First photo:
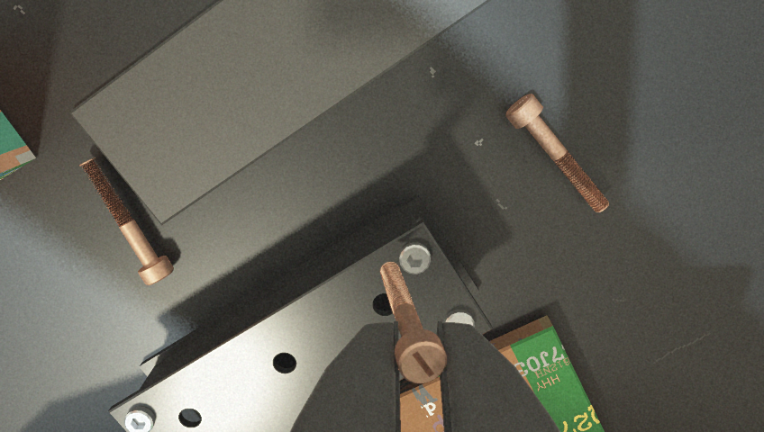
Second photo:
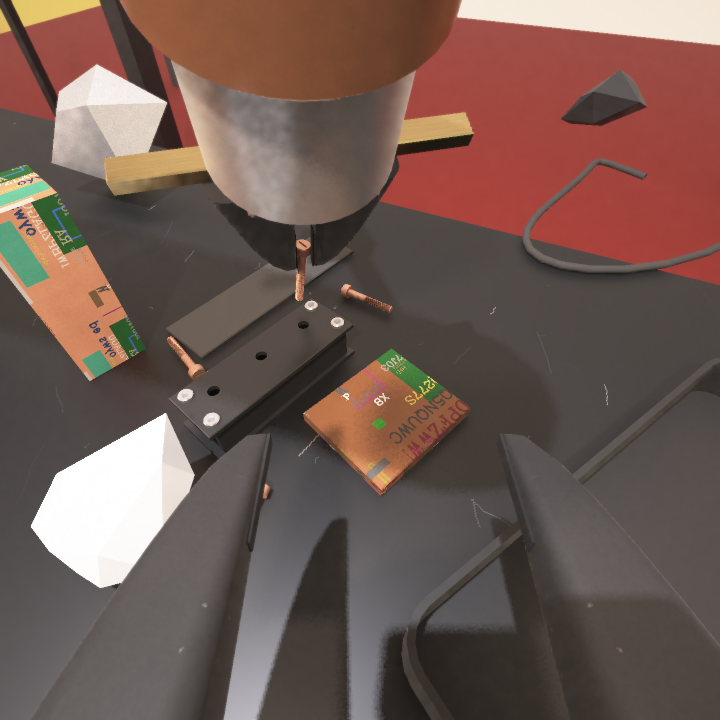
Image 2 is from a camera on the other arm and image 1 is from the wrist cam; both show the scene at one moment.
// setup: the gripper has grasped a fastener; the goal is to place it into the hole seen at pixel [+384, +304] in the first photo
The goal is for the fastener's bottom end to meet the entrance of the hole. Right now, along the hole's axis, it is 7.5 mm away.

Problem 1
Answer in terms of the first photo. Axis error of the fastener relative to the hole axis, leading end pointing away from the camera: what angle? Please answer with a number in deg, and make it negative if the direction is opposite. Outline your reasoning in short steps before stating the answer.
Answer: Leading end at (389, 270)
30 mm back along its center line: (420, 356)
If it were straight, that would be at (392, 344)
The difference has a component of 13.5 px away from the camera
At about 5.73 px/mm, that's 13.5 / 5.73 = 2.4 mm
Its rear end leans asin(2.4 / 30) = 5° that way, so its leading end points towards the camera
Final answer: -5
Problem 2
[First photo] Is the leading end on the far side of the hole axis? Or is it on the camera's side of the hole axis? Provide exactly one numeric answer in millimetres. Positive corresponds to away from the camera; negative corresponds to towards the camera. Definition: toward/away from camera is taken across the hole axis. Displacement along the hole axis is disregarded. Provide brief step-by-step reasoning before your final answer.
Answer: The first photo: leading end at (389, 270), hole at (384, 304)
The second photo: leading end at (299, 298), hole at (303, 324)
Let g be the gap along the axis, d the offset away from the first photo's camera, and s the offset to the right in the first photo
s ≈ 1.1 mm
In the first photo it looks -6.8 mm out along the axis: 0.43 g + 0.9 d - 0.01 s = -6.8
In the second photo it looks 13.2 mm out along the axis: 0.71 g - 0.7 d + 0.07 s = 13.2
Solving: g = 7.5 mm, d = -11.1 mm
Final answer: -11.1
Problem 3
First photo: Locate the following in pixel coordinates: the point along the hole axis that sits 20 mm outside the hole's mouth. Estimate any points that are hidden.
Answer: (385, 351)
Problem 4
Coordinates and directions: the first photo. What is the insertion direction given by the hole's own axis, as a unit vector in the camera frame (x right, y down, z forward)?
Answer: [0.00, -0.30, 0.95]
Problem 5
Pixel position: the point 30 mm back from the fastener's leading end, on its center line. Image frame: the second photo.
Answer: (302, 248)
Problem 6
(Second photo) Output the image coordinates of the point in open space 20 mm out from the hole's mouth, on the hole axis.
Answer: (298, 293)
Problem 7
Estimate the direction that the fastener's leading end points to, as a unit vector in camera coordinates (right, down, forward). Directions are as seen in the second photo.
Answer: [-0.15, 0.61, 0.77]
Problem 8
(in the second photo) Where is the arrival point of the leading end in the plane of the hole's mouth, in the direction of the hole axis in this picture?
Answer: (300, 309)
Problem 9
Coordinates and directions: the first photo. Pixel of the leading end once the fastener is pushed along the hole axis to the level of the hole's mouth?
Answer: (389, 256)
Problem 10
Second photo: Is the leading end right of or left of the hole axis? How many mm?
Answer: 0.0 mm
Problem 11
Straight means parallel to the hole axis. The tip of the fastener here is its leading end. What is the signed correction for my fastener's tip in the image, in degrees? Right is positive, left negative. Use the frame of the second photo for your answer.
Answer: 9°
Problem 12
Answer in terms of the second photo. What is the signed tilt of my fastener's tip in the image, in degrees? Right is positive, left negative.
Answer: -9°
